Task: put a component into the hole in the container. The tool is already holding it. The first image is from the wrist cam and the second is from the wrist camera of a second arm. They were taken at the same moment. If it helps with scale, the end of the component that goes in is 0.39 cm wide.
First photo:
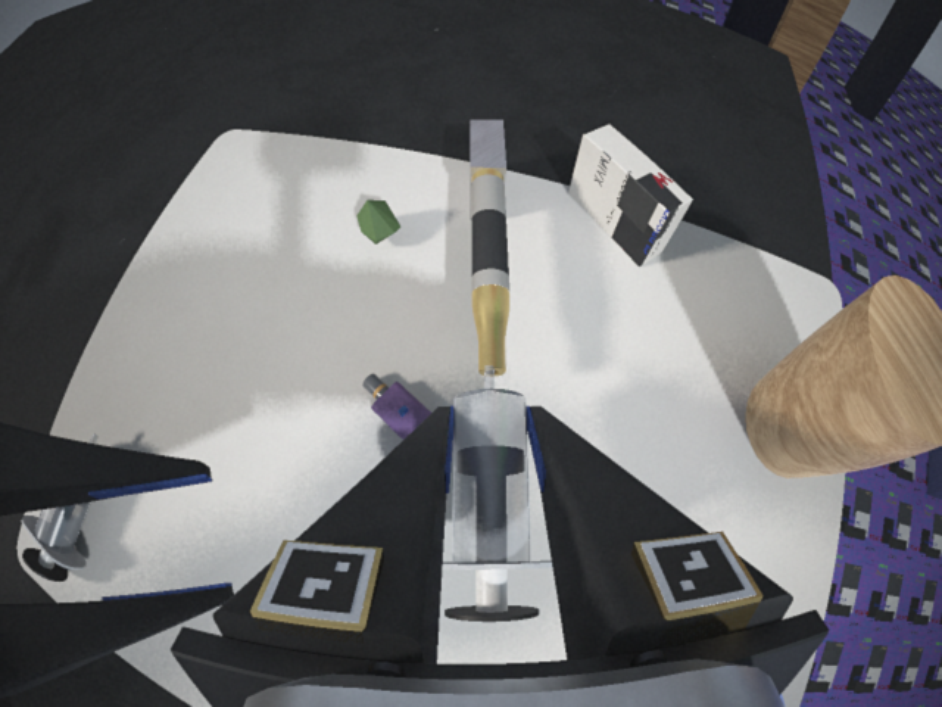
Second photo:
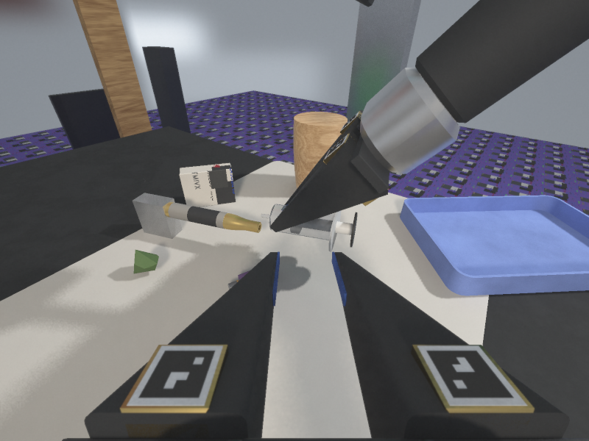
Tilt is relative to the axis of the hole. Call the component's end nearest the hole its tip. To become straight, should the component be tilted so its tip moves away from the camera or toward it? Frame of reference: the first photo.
It should be tilted so its tip moves toward the camera.
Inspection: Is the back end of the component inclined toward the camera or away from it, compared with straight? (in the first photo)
The back end is inclined 2° toward the camera.
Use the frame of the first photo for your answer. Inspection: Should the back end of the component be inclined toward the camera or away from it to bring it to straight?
The back end should be inclined 2° away from the camera.
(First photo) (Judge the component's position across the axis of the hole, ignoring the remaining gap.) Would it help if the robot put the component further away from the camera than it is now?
Yes
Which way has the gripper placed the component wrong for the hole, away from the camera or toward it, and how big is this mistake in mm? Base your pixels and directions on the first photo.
Toward the camera, 15.4 mm.
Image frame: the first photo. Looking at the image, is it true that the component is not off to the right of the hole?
Yes
